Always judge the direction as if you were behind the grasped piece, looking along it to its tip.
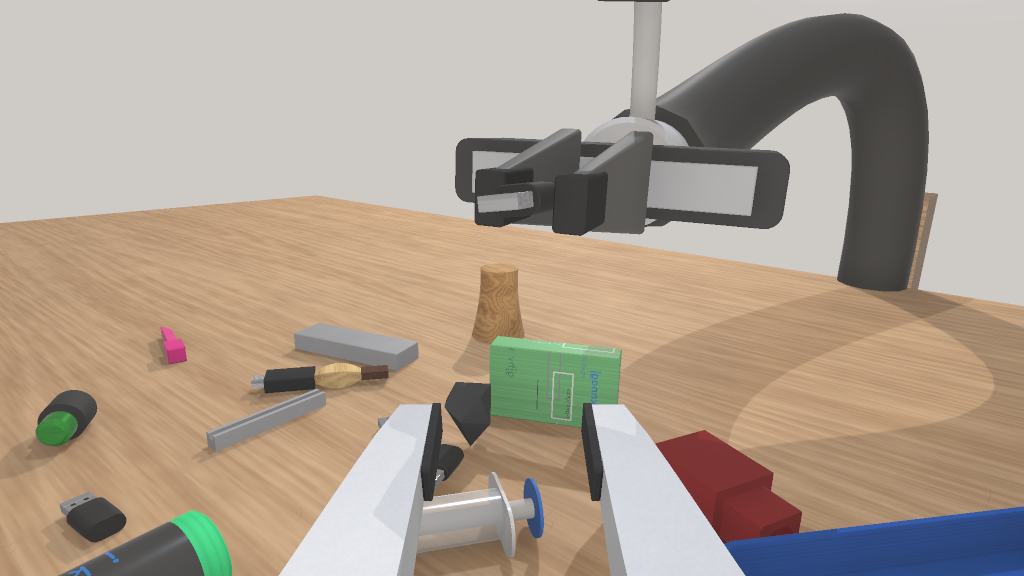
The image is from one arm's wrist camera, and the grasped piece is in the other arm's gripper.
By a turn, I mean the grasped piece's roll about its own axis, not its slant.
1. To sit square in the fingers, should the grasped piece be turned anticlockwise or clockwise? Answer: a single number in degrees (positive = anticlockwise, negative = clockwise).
9.1
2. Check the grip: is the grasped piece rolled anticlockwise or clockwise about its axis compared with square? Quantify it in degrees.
clockwise, 9.1°
